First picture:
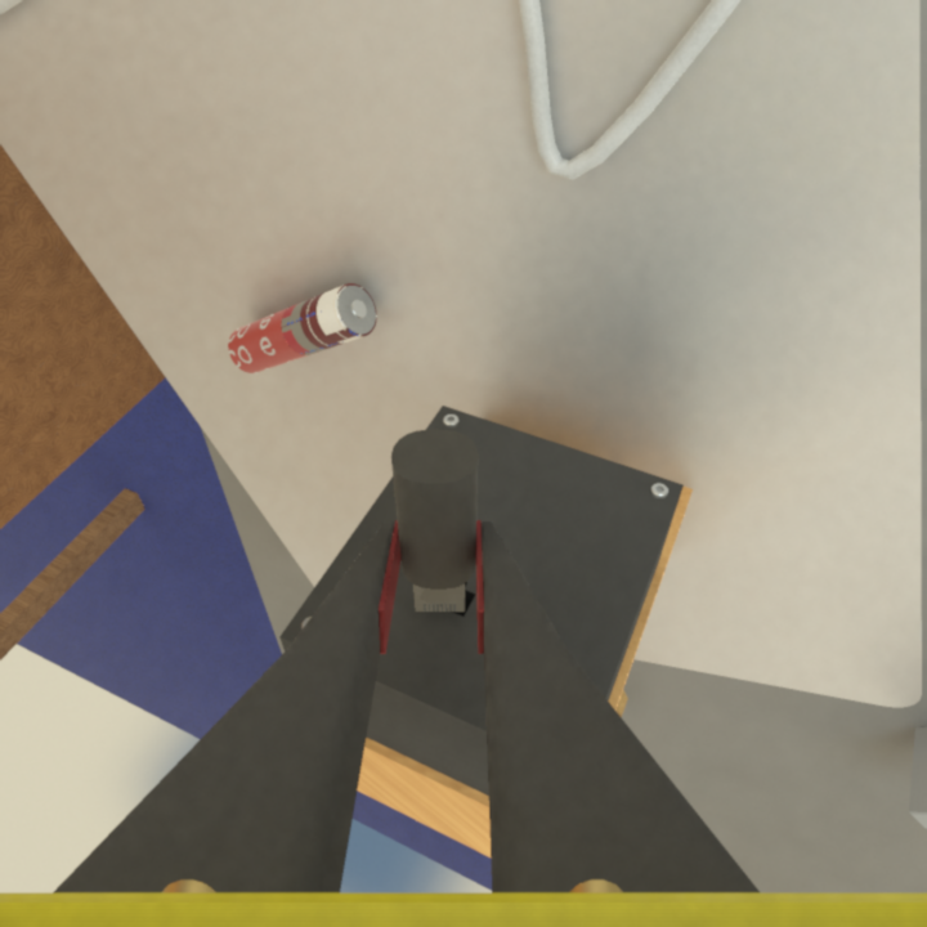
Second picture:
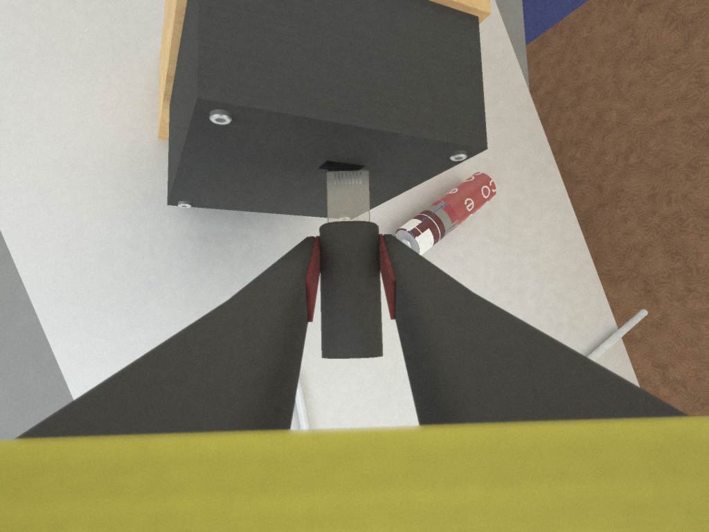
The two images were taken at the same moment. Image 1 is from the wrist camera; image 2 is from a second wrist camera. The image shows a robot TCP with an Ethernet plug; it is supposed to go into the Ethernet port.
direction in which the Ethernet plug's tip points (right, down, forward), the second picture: [-0.03, -0.99, 0.12]
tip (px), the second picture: (347, 174)
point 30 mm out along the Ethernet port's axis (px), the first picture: (445, 521)
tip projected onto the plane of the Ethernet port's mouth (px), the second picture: (347, 163)
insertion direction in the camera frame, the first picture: [0.00, 0.67, 0.74]
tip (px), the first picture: (440, 600)

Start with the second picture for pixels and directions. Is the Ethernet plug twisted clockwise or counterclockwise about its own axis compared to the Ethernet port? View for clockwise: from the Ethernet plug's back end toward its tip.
counterclockwise

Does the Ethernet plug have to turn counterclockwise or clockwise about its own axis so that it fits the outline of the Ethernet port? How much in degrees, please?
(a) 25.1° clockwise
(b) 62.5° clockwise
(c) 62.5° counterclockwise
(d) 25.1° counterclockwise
a

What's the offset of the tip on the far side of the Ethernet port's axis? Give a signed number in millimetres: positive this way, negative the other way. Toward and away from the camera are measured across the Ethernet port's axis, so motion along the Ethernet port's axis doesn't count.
-3.0
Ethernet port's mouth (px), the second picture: (341, 167)

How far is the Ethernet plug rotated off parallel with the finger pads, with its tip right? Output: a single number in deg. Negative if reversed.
+0.2
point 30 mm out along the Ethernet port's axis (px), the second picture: (344, 269)

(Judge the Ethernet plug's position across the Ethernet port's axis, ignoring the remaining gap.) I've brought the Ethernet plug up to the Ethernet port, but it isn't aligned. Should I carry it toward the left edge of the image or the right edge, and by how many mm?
The left edge, 1.7 mm
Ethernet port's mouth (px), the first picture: (447, 596)

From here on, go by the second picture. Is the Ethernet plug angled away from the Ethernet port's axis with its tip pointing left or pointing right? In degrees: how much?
right, 0.2°
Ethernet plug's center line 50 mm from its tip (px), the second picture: (352, 353)
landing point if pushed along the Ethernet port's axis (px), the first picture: (440, 606)

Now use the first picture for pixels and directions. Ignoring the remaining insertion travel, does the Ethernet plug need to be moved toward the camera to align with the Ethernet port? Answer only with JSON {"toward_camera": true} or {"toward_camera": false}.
{"toward_camera": false}

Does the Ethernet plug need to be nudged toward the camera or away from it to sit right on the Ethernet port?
Away from it

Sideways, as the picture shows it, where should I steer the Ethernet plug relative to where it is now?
Further right

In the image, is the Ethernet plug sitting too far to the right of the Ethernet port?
No
